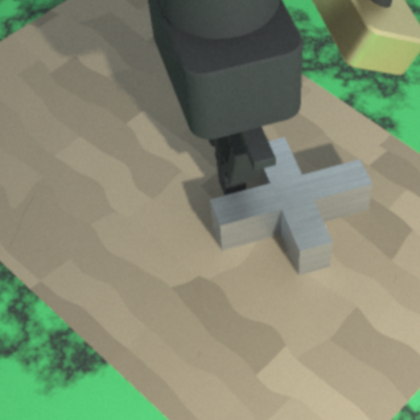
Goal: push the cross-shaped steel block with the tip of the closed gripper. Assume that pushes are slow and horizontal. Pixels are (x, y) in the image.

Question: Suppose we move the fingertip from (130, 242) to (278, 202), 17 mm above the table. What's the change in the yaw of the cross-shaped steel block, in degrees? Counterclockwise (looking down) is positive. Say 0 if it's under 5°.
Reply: 0

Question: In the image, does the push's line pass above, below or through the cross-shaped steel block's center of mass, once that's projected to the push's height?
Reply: Through it

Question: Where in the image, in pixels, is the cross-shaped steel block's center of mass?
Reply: (291, 204)

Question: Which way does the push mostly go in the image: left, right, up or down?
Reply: right
